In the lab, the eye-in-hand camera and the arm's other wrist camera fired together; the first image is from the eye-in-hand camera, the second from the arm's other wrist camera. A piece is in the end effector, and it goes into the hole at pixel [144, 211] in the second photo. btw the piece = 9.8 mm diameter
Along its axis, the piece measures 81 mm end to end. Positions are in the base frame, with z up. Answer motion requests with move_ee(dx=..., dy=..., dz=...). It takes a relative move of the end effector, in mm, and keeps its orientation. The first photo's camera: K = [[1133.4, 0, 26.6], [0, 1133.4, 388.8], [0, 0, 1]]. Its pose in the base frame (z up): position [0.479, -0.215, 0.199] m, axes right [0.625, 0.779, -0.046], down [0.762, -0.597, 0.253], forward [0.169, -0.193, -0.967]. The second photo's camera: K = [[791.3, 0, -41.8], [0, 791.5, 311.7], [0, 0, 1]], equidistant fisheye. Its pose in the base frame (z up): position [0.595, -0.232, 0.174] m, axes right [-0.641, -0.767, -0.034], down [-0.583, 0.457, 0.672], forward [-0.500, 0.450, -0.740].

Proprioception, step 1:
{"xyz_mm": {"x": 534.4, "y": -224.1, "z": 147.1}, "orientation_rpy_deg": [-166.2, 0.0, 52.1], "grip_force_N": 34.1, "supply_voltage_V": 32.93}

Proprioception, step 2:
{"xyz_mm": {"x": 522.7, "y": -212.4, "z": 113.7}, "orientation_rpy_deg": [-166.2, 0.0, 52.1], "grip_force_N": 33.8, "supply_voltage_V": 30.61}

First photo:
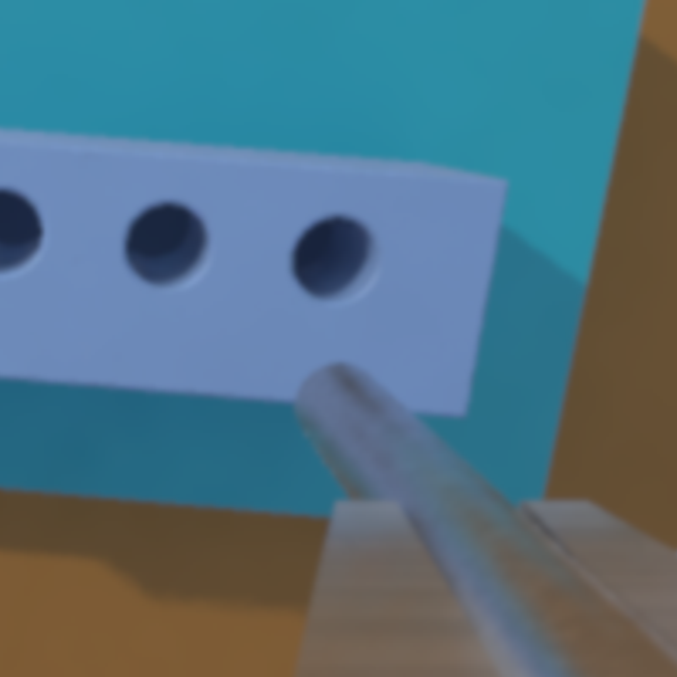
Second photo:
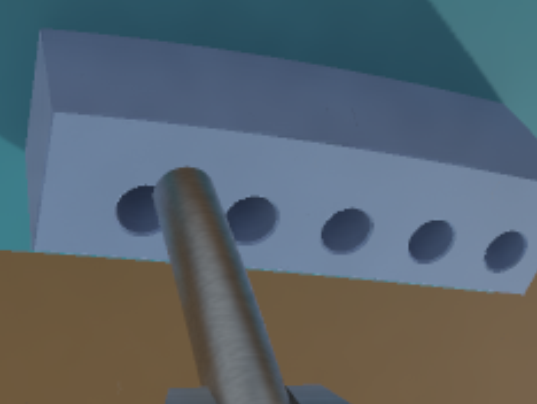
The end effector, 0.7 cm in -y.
move_ee(dx=0.0, dy=-7.0, dz=0.0)
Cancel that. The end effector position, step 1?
{"x": 534.4, "y": -224.1, "z": 147.1}
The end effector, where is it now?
{"x": 522.7, "y": -212.4, "z": 113.7}
